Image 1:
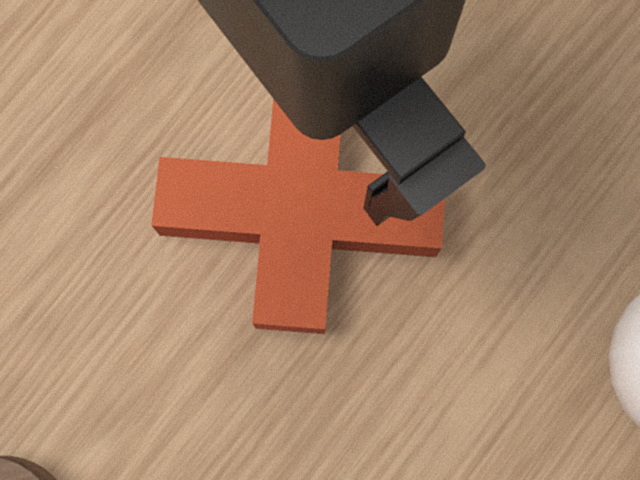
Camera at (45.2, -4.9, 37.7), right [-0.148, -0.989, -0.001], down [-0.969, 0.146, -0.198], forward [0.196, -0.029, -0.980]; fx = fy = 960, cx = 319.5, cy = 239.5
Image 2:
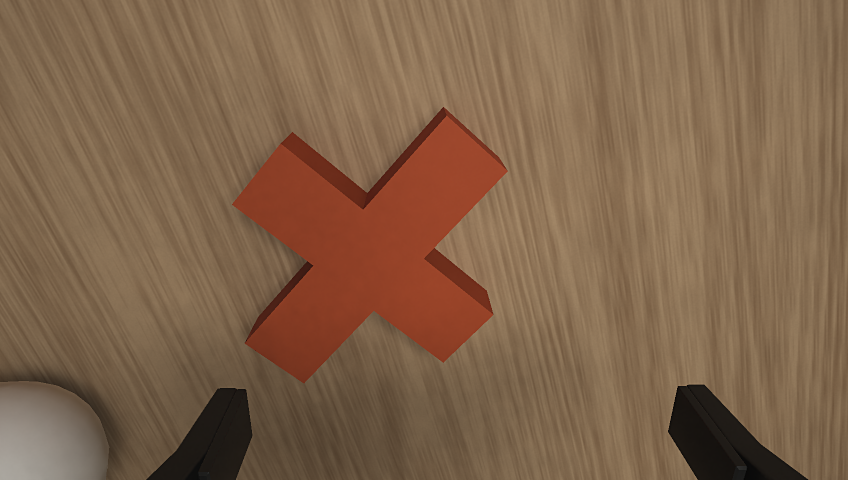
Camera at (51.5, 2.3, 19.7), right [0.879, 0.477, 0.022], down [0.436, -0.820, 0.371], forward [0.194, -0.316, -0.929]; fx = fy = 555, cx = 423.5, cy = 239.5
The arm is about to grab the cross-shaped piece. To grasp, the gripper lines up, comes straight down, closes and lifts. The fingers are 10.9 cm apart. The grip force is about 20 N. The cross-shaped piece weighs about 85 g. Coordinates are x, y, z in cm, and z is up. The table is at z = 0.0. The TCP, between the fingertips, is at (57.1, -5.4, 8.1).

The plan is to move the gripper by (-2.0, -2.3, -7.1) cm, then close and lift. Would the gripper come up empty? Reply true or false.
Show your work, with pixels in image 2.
Open fingertips: (227, 311) and (512, 310)
Their height above the table: 0.9 cm
Way in: clear.
The fingers overlap it by 1.0 cm from their tips.
Width at the pads: 9.0 cm
Once gripped, the pads press on it about 10° from head-on.
Weight: about 85 g
Center of mass: (370, 251), 2.4 cm horizontally from the middle of where it's gripped
The pads can hold that.
Answer: false
